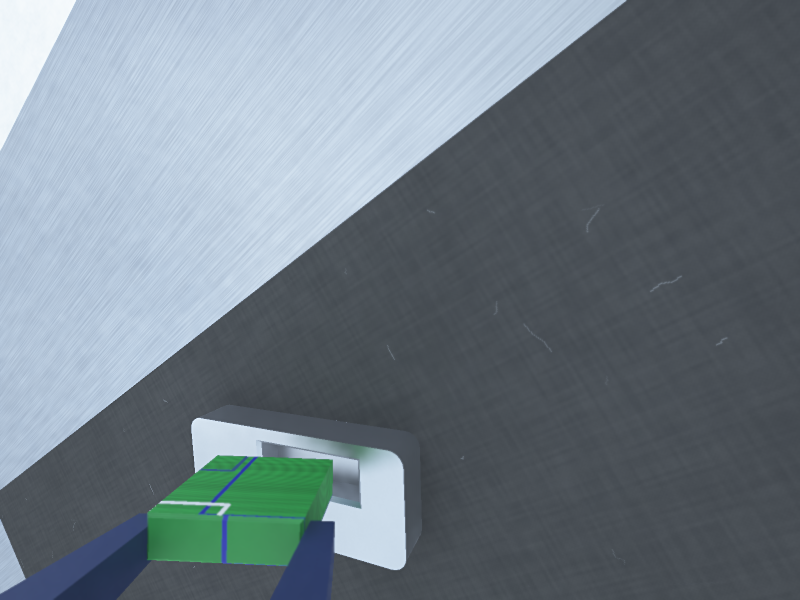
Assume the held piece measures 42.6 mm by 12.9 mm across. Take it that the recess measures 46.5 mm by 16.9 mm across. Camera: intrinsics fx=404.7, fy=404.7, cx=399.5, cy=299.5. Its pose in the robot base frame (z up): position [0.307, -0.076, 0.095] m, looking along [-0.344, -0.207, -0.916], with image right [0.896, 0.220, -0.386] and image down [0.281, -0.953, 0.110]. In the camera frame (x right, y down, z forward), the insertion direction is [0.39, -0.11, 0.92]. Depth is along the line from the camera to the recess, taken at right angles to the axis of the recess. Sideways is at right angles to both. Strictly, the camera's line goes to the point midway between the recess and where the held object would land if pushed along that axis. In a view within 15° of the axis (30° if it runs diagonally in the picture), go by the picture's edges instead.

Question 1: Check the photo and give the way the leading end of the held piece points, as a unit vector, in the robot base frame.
[-0.32, -0.19, -0.93]

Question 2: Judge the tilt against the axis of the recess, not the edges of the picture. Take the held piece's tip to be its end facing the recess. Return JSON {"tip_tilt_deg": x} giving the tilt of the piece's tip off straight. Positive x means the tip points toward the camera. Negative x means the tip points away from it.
{"tip_tilt_deg": -20}

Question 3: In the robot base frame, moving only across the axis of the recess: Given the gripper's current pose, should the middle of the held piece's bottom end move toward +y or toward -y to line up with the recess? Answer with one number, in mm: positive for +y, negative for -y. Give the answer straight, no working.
-7

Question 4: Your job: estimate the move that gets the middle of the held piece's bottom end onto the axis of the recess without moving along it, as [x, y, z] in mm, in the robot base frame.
[3.6, -6.7, 0.0]

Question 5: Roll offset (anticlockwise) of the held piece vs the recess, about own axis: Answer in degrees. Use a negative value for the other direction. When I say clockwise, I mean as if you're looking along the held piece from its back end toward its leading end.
-2

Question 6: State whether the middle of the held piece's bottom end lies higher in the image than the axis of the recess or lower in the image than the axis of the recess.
higher

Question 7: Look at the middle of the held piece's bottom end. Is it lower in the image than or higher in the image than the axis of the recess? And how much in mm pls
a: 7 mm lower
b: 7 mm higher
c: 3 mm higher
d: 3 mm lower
b
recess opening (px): (305, 472)
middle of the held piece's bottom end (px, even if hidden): (275, 473)
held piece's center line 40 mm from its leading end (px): (224, 539)
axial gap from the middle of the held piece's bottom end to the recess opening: 16 mm
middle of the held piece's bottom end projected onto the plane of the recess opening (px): (301, 454)
